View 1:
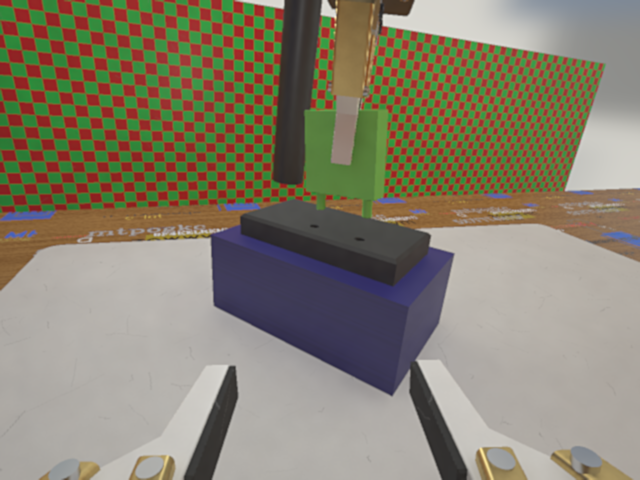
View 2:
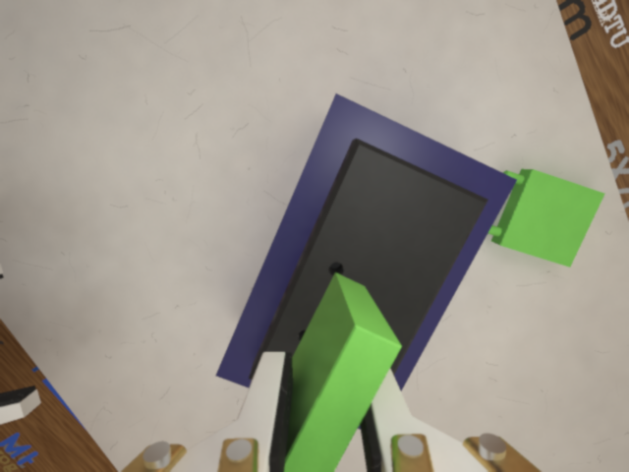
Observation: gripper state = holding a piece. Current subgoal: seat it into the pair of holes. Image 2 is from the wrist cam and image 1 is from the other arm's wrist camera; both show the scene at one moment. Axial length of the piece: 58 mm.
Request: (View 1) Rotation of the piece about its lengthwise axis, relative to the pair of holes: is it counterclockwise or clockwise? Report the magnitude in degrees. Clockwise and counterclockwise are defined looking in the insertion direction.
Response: Clockwise, 3°

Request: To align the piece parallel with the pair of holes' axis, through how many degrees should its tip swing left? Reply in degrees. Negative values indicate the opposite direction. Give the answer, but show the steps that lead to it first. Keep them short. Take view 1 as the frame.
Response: Tip at [342, 213]
20 mm back along its center line: [343, 179]
If it were straight, that would be at [346, 179]
The difference has a component of 2.7 px left
At about 1.74 px/mm, that's 2.7 / 1.74 = 1.6 mm
Its back end leans asin(1.6 / 20) = 5° that way, so its tip points right
So: +5

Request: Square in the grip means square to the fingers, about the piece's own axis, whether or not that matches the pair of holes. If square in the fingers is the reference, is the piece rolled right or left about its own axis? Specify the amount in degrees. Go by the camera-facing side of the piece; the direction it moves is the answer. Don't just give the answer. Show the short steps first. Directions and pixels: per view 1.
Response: Across its tip, its midline runs from [317, 208] to [371, 218]
Square in the fingers, that would run from [311, 212] to [374, 214]
So it's rolled about 28° left
So: Left, 28°
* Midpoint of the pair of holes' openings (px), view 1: [336, 232]
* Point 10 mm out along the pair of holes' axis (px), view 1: [337, 216]
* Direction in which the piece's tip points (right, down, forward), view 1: [0.00, 0.94, 0.33]
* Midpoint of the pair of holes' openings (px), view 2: [320, 303]
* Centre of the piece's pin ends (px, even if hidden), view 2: [318, 324]
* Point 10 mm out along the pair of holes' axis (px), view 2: [320, 314]
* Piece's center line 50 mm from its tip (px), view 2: [327, 406]
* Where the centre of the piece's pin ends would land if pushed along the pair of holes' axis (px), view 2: [318, 310]
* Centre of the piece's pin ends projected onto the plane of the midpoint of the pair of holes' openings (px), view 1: [340, 233]

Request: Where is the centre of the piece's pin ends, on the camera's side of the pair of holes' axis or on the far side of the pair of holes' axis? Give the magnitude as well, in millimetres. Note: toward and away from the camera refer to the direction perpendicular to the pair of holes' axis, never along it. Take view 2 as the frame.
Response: Far side, 2.9 mm
